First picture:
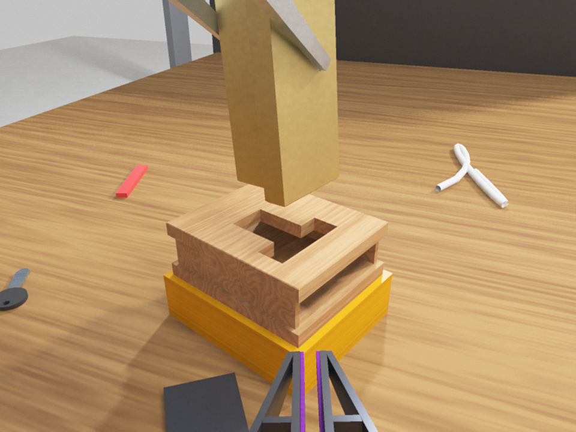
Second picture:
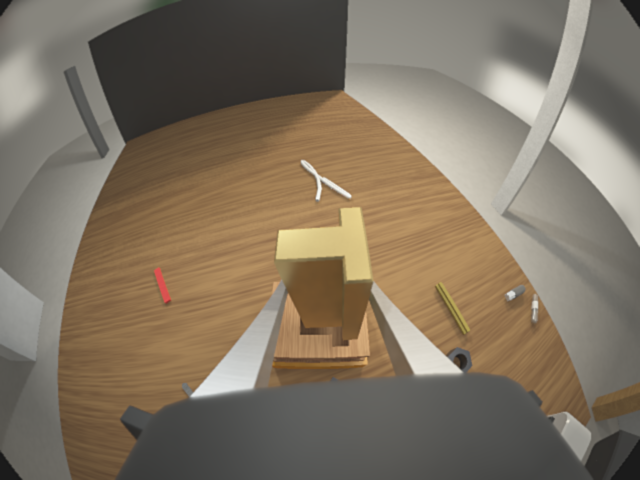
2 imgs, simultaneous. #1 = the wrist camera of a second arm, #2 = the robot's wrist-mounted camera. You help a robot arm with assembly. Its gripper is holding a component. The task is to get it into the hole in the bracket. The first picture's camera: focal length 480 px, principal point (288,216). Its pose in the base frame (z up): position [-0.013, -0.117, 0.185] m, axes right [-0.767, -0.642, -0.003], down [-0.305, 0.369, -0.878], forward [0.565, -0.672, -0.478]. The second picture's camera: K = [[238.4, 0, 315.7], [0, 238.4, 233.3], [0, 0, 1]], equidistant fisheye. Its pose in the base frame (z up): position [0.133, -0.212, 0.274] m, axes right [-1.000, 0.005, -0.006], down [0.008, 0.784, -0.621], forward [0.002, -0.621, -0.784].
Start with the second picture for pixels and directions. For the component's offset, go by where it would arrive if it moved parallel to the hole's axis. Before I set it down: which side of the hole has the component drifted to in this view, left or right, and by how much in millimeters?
Right, 4.9 millimeters
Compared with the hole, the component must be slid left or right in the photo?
Left
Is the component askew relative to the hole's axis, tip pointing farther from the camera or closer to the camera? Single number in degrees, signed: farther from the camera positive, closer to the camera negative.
+1
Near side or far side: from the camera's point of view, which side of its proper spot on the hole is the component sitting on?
Near side
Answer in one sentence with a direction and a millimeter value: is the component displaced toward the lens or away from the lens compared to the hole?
It is displaced 2.2 mm toward the lens.
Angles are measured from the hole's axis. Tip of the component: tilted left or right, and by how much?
Right by 5°
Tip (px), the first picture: (280,184)
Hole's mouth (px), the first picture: (277,229)
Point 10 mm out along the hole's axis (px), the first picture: (277,212)
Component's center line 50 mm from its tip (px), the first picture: (271,76)
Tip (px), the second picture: (330,317)
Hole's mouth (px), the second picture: (324,323)
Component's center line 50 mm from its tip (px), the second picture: (327,292)
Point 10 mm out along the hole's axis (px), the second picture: (324,320)
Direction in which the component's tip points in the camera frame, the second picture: [0.09, 0.62, 0.78]
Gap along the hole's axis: 27.8 mm
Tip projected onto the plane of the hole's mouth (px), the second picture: (329,326)
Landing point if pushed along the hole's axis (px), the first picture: (280,234)
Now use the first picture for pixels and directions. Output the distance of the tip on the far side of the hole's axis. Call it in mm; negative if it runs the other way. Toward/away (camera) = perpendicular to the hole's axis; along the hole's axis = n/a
-5.1
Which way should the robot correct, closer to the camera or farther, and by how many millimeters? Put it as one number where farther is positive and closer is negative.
+5.1 mm
